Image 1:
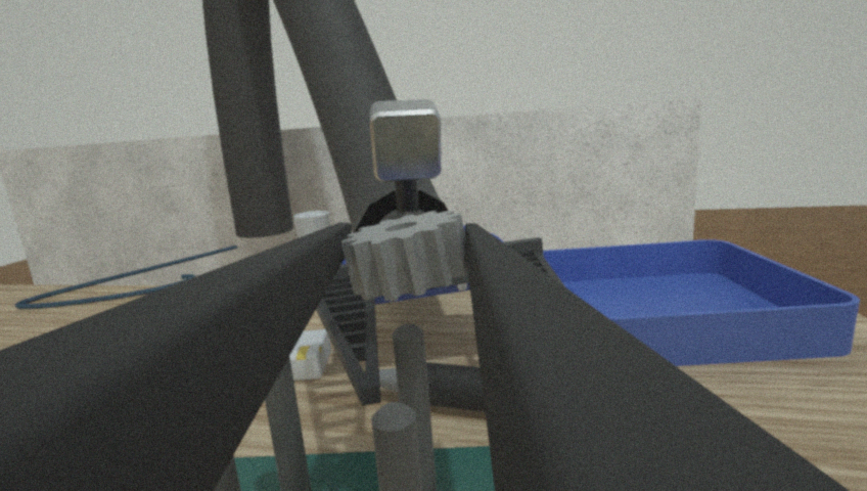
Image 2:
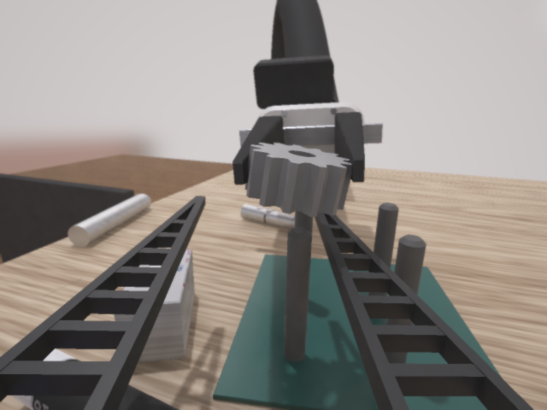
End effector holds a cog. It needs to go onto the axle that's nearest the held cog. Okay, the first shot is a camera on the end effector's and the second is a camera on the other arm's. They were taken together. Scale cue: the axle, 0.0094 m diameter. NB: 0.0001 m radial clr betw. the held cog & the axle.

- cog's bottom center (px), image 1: (412, 277)
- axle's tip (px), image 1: (407, 327)
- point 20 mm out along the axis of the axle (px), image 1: (401, 262)
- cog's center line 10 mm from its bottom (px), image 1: (405, 245)
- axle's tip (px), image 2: (300, 230)
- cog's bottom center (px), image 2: (294, 197)
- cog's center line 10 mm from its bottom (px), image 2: (299, 169)
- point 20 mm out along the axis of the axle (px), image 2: (302, 178)
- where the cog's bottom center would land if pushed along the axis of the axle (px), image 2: (292, 233)
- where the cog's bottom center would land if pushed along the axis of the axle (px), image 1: (416, 321)

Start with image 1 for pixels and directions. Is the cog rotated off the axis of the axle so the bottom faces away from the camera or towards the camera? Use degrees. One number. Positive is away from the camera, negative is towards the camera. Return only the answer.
-2

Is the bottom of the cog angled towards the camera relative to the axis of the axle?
yes

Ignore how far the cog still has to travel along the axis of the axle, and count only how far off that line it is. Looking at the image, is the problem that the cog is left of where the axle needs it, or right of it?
It's right of it.

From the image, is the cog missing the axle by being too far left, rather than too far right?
No

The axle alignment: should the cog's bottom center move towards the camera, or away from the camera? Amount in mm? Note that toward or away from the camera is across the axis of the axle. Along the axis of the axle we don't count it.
4 mm towards

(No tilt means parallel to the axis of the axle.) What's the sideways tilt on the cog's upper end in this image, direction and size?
Left, 8°

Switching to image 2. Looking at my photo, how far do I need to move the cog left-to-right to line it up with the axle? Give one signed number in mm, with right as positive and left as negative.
+3 mm

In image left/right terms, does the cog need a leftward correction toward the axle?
No
